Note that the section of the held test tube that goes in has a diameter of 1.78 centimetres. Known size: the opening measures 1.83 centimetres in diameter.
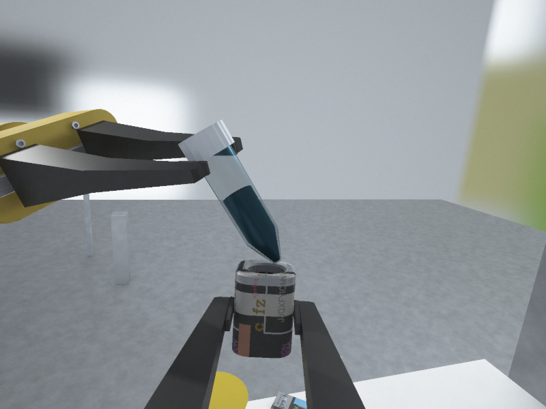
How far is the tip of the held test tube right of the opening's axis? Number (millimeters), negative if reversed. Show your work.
Tip at x=277, y=261, opening at x=265, y=267
Gap along the axis ≈ 2.5 mm
Pushed straight in, it lands at x=277, y=266
Its miss has a component of 11.2 px right
Scale that way ≈ 2.03 px/mm
Offset = 11.2 / 2.03 = 5.5 mm
Answer: 5.5
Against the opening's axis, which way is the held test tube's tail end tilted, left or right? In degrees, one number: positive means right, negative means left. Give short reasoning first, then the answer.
Tip at x=277, y=261
50 mm back along its center line: x=225, y=175
If it were straight, that would be at x=283, y=160
The difference has a component of 55.0 px left
At about 2.11 px/mm, that's 55.0 / 2.11 = 26.1 mm
Its tail end leans asin(26.1 / 50) = 31° that way, so its tip points right
Answer: -31
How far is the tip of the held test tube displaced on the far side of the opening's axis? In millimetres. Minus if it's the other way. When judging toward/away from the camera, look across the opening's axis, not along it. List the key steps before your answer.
Tip at x=277, y=261, opening at x=265, y=267
Gap along the axis ≈ 2.5 mm
Pushed straight in, it lands at x=277, y=266
Its miss has a component of 2.4 px away from the camera
Scale that way ≈ 0.53 px/mm
Offset = 2.4 / 0.53 = 4.5 mm
Answer: 4.5
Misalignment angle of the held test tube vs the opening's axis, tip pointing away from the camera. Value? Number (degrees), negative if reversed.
14
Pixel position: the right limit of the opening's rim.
x=284, y=269
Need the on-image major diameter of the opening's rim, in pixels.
37 px
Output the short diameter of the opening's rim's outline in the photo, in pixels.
10 px
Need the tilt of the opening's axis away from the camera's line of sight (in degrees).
75 degrees
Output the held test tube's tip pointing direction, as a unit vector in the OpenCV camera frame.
[0.48, 0.84, 0.26]
